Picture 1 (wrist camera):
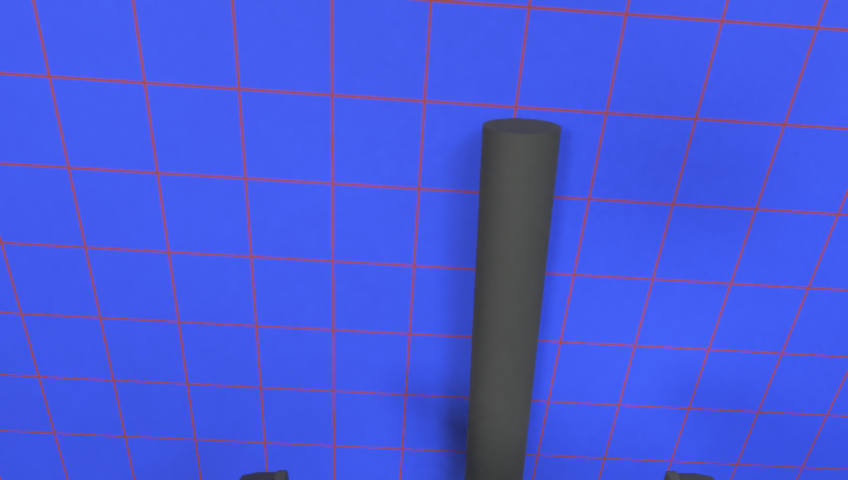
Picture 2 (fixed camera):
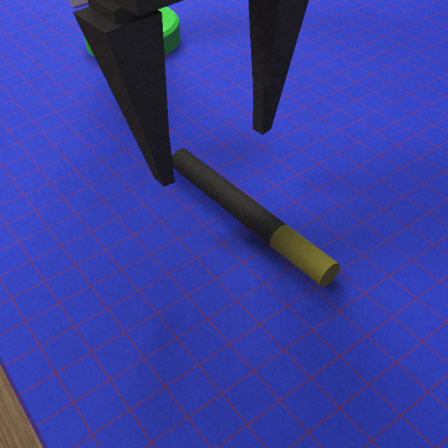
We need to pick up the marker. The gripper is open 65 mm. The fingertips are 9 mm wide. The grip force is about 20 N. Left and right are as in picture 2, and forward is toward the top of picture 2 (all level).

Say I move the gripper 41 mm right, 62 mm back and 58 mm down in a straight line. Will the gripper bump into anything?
Yes.
